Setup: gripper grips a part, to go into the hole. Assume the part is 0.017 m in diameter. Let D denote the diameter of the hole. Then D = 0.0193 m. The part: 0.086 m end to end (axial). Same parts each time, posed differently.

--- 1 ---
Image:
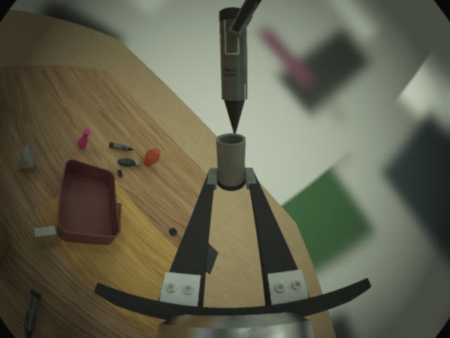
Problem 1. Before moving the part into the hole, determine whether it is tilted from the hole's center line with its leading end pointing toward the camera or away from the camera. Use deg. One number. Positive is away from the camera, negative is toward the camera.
-1
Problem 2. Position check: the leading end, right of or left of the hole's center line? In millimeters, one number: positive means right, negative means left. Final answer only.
+3
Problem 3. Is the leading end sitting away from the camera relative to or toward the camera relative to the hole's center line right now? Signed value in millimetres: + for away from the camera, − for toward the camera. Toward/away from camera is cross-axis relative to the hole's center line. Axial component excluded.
-13
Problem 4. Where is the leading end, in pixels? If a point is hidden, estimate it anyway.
(234, 133)
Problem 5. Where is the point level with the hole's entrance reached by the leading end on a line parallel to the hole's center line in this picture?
(234, 145)
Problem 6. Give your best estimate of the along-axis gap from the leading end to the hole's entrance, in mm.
9 mm

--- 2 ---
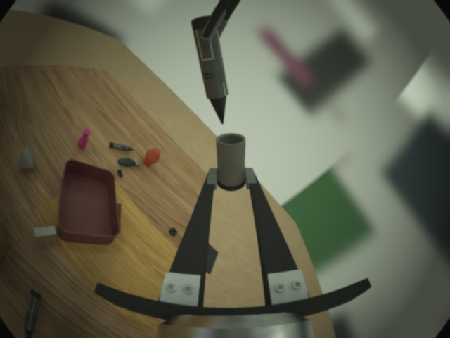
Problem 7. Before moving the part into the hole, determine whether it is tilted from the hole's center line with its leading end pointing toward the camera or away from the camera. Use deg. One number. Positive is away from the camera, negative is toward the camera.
+7
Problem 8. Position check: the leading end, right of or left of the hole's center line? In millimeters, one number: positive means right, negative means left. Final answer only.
-7
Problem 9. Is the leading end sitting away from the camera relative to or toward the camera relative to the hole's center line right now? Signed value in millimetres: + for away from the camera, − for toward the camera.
+9
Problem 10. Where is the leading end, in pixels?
(222, 123)
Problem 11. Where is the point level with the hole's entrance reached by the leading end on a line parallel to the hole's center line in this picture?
(222, 134)
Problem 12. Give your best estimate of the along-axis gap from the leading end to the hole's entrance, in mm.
10 mm

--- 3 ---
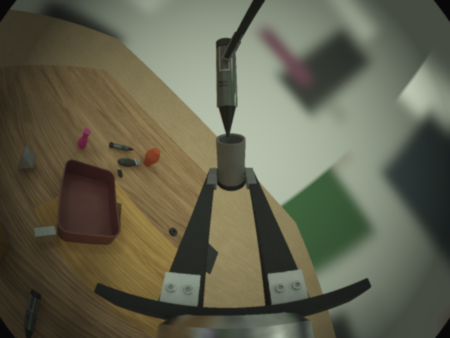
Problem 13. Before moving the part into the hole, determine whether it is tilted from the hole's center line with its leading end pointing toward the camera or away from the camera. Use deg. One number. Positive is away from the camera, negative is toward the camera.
-20
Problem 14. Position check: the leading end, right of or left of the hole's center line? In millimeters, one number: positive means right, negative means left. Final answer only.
-2
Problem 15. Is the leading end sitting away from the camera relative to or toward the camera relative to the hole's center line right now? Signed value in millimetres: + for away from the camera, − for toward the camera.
+2
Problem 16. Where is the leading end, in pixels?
(227, 137)
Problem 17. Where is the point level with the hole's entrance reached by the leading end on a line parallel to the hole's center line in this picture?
(227, 137)
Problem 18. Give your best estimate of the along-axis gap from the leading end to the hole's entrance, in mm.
0 mm

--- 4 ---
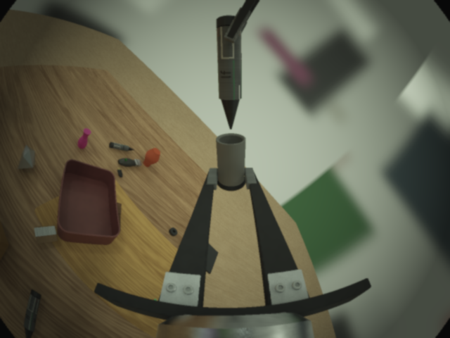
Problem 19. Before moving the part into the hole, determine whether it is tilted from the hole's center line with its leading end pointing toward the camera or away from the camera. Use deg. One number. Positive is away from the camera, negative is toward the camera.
0
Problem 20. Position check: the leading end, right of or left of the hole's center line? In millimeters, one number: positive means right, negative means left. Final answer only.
0
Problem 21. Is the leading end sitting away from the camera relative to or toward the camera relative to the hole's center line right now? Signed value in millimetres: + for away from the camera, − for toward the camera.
0
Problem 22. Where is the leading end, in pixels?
(230, 129)
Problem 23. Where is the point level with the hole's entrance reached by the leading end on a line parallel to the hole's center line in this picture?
(230, 138)
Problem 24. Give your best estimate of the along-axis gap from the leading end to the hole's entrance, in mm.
8 mm
